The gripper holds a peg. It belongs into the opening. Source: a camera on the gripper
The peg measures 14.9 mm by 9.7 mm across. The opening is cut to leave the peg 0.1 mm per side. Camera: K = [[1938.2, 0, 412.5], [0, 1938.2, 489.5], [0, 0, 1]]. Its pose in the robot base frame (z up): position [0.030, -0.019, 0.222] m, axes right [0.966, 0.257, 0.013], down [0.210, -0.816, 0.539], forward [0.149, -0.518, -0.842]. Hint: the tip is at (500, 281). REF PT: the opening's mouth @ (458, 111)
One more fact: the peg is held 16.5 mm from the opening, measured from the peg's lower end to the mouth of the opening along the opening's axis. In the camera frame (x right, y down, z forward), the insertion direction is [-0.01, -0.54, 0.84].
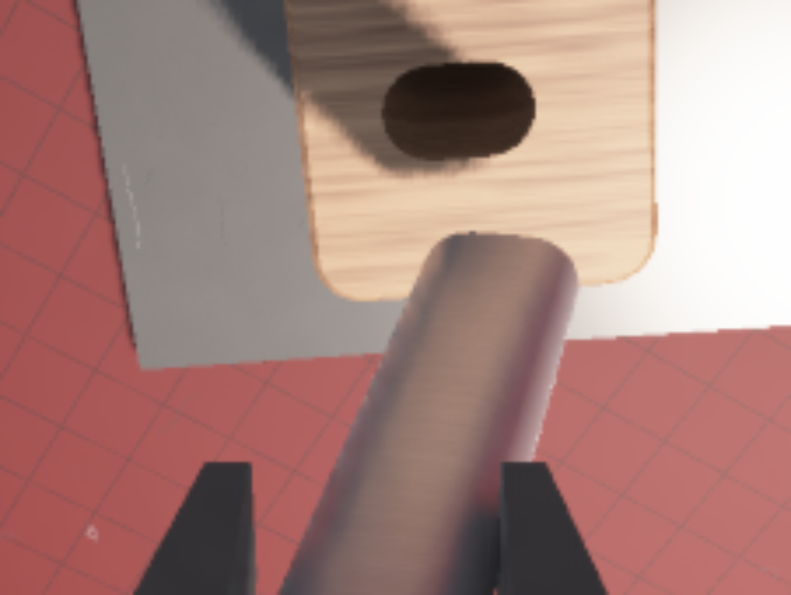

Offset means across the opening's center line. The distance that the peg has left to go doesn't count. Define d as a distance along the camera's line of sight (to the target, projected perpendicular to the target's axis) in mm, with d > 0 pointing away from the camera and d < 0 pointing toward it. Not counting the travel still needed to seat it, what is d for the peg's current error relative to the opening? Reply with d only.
11
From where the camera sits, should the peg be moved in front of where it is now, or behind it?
in front
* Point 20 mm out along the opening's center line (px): (466, 195)
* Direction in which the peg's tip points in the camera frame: [0.19, -0.53, 0.83]
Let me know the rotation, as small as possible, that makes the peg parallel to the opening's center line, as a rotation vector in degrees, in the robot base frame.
[-3, 12, 0]
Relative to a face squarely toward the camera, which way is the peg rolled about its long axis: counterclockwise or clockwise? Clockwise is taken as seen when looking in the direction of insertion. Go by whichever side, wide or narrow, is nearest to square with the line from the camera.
Counterclockwise
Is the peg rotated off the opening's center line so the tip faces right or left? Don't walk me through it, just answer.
Right
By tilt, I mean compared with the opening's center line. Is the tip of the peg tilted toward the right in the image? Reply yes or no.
yes
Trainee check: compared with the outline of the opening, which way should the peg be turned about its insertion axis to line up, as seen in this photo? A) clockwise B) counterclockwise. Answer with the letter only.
B
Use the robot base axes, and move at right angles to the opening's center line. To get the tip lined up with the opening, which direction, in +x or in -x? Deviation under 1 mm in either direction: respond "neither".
-x
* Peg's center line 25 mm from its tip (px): (453, 411)
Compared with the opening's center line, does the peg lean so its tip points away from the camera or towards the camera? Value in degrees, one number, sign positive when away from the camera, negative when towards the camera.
2
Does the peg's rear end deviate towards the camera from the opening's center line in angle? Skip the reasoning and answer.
Yes
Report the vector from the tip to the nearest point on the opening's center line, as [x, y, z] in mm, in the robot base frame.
[-6.0, 9.1, 0.0]
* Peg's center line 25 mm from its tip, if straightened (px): (515, 415)
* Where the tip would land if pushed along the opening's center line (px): (492, 208)
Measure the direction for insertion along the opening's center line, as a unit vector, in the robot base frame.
[0.00, 0.00, -1.00]
